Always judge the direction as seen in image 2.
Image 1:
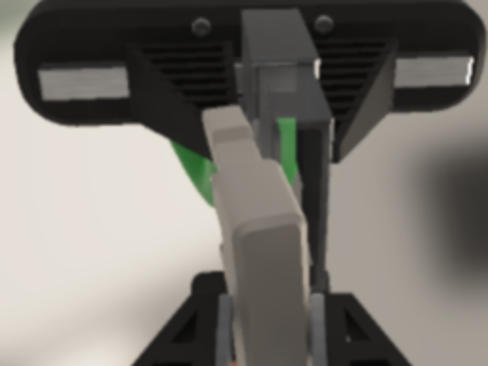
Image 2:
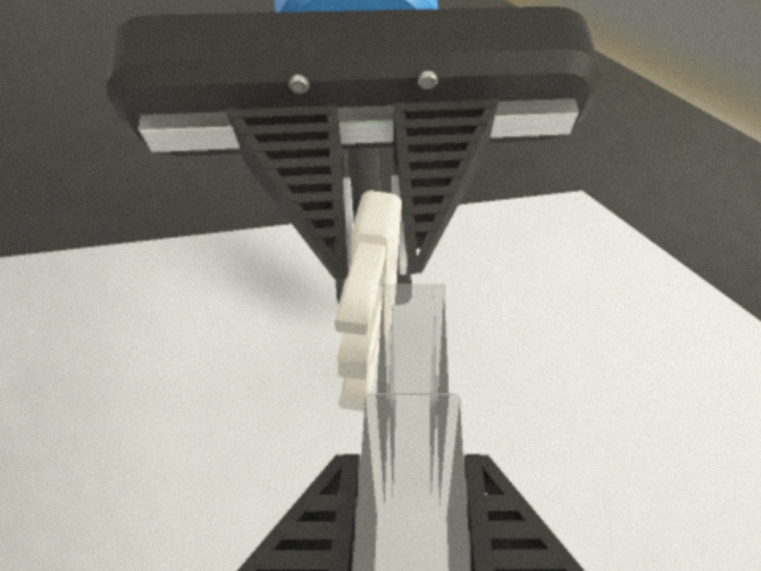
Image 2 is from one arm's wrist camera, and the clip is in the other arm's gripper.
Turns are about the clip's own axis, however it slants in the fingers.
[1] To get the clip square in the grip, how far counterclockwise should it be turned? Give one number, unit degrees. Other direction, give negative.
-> 4

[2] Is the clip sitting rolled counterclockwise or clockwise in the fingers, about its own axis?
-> clockwise
